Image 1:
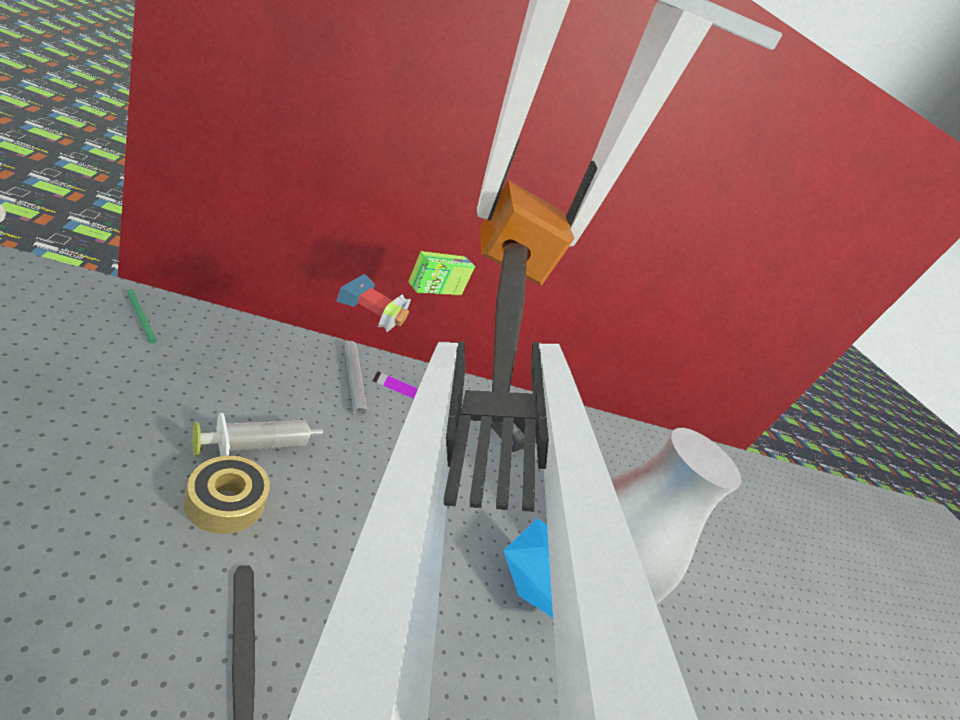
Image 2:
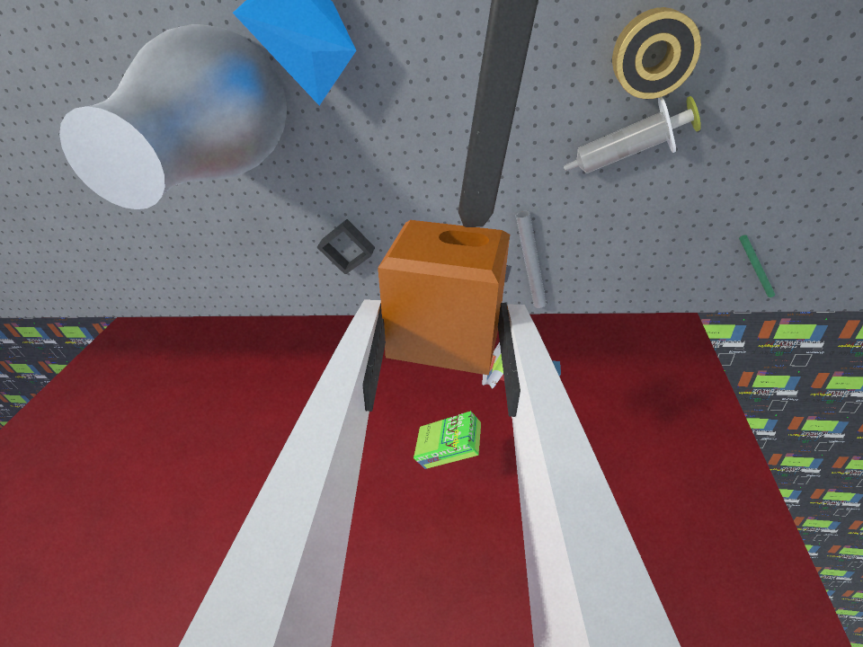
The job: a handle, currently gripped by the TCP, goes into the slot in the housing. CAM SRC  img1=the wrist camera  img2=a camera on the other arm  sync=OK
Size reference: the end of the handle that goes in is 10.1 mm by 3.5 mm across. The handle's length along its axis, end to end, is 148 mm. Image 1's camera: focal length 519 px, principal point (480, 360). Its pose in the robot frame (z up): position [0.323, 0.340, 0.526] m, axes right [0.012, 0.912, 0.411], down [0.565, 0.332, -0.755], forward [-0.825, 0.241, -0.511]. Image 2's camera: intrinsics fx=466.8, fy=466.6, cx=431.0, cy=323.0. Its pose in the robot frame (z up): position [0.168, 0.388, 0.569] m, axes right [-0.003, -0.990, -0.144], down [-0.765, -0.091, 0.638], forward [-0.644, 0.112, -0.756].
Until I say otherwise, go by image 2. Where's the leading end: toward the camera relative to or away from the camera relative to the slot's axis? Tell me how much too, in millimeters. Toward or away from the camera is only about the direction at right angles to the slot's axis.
toward, 4.8 mm

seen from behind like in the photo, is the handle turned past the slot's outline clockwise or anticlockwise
anticlockwise

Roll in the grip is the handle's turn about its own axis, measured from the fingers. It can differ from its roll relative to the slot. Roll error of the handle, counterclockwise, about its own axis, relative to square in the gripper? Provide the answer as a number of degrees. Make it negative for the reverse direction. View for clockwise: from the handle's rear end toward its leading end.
0

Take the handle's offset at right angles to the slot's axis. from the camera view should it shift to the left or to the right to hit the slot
to the left
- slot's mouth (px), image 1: (516, 251)
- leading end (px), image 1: (516, 245)
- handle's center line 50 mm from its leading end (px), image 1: (510, 295)
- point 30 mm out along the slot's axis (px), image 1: (520, 280)
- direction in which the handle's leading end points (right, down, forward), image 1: [0.10, -0.54, 0.84]
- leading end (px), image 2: (473, 225)
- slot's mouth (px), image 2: (463, 238)
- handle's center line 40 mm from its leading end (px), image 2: (503, 63)
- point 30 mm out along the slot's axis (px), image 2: (468, 132)
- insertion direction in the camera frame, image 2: [0.00, 0.78, 0.63]
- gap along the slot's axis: 6.8 mm
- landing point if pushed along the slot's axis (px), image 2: (472, 247)
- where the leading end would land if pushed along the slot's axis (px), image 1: (515, 239)

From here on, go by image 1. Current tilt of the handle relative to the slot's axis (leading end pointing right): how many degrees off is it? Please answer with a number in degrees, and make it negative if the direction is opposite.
5

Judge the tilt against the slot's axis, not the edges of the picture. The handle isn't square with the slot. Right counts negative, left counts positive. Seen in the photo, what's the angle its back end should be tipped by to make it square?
-5°
